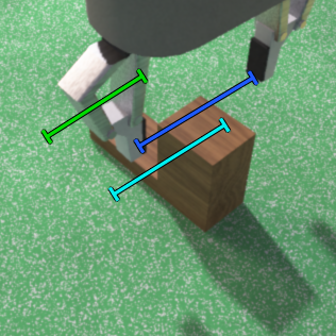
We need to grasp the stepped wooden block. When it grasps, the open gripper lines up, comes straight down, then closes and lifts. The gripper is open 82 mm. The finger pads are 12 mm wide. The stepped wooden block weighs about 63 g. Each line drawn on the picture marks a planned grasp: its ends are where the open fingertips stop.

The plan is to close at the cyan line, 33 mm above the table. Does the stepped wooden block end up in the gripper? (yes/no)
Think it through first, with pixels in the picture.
Open fingertips: [113, 194] and [224, 125]
Way in: clear.
The fingers overlap it by 25 mm from their tips.
Width at the pads: 32 mm
Once gripped, the pads press on it head-on.
Weight: about 63 g
Center of mass: [185, 159], 1 mm horizontally from the middle of where it's gripped
The pads can hold that.
Answer: yes
